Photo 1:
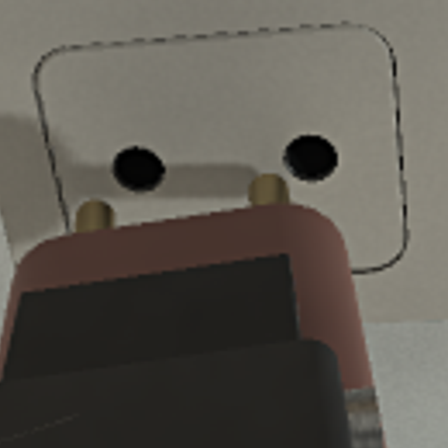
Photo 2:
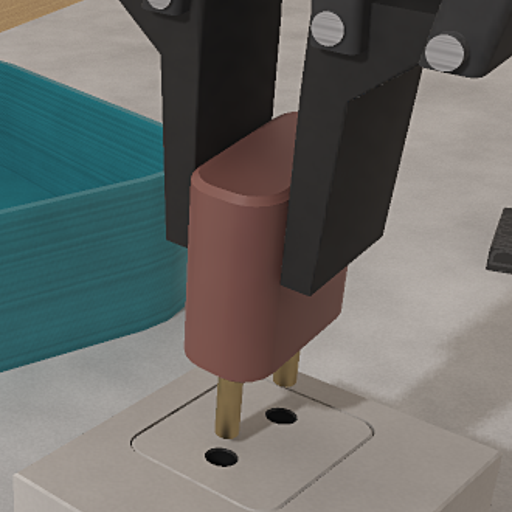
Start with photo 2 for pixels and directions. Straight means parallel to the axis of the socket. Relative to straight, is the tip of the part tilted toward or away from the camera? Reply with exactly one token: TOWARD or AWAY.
AWAY
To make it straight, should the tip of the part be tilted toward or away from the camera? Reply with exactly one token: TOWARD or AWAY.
TOWARD
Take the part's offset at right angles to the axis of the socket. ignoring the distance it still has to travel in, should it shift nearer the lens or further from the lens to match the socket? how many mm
nearer the lens, 5.3 mm
